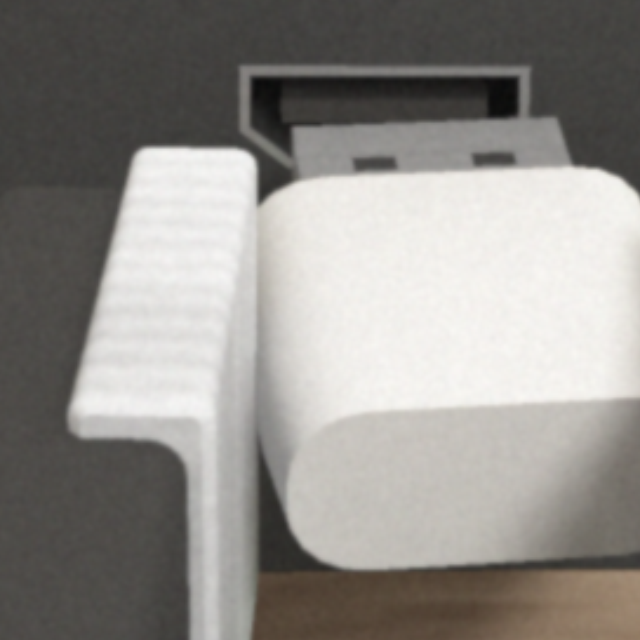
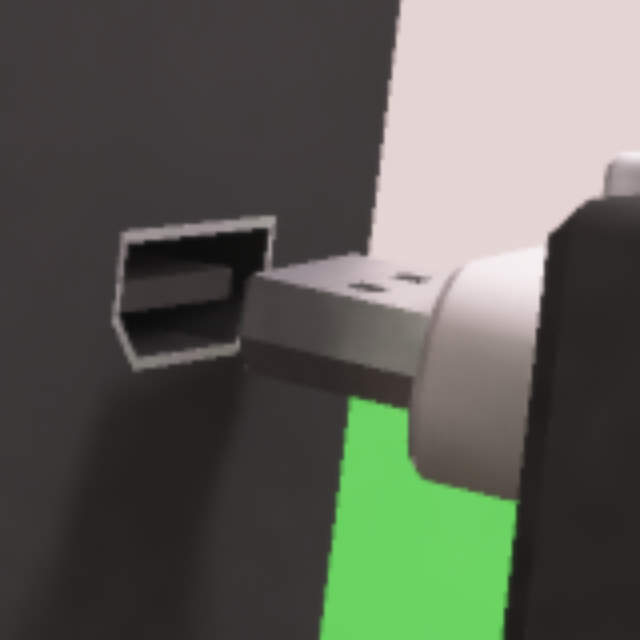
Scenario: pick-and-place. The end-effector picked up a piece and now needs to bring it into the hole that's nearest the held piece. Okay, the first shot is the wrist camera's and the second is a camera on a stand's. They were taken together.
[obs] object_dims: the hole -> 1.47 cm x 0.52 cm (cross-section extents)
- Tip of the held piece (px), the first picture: (423, 156)
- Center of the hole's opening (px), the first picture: (384, 117)
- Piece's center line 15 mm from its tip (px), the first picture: (460, 314)
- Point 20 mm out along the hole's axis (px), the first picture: (389, 302)
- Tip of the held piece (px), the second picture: (289, 312)
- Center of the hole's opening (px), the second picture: (192, 292)
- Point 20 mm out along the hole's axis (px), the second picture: (613, 365)
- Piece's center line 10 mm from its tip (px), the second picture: (502, 361)
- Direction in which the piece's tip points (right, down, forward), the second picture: [-0.91, -0.26, 0.32]
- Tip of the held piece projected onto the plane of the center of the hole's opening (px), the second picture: (211, 299)
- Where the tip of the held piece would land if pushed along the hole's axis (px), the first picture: (421, 124)

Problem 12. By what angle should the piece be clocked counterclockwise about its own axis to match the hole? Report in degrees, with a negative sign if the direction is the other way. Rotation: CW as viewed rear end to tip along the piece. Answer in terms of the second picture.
0

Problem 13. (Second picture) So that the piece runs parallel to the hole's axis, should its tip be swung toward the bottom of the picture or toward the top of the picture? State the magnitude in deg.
3 deg down

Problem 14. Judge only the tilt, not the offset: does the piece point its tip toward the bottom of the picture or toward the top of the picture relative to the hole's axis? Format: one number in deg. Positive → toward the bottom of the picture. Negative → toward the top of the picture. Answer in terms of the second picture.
-3

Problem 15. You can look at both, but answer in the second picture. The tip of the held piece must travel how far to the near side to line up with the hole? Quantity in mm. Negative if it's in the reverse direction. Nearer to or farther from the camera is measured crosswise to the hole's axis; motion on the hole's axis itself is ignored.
2.1

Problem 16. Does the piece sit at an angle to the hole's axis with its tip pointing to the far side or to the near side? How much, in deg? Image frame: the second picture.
6 deg to the near side
